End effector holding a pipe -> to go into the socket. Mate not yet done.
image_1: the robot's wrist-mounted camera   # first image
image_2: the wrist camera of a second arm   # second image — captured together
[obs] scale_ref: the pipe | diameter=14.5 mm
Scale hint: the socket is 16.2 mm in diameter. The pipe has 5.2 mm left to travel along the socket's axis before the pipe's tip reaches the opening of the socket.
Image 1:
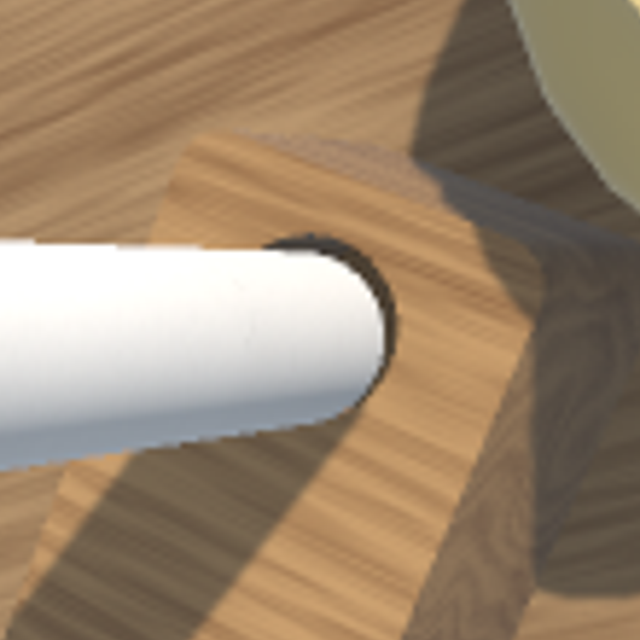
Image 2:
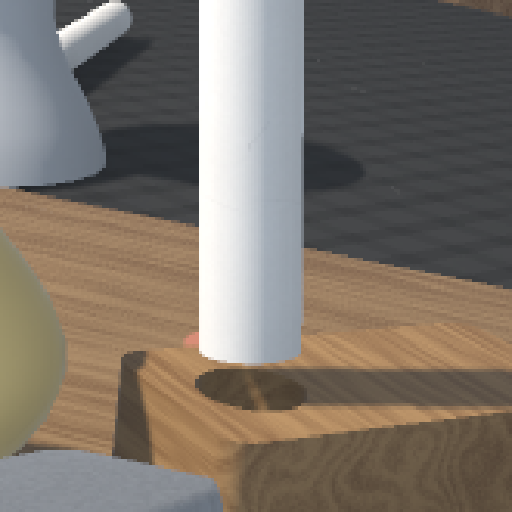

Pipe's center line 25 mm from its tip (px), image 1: [189, 344]
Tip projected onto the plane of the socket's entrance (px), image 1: [323, 337]
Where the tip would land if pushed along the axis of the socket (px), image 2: [246, 384]
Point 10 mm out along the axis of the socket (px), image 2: [259, 321]
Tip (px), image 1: [296, 338]
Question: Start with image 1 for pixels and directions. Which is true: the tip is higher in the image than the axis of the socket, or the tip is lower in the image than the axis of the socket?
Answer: Lower
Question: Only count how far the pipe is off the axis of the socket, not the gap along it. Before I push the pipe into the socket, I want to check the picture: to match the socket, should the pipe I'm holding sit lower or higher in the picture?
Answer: higher
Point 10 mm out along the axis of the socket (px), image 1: [253, 330]
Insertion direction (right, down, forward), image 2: [-0.10, 0.97, 0.20]
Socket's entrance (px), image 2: [251, 389]
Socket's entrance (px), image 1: [306, 328]
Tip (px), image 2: [250, 349]
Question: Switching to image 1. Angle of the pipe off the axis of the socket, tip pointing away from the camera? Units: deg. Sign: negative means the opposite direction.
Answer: 7
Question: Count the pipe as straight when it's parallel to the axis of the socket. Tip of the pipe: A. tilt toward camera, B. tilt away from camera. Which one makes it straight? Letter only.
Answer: A
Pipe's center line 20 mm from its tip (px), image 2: [250, 210]
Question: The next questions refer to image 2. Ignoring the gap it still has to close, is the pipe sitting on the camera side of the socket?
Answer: No
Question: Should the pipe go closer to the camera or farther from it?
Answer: Closer
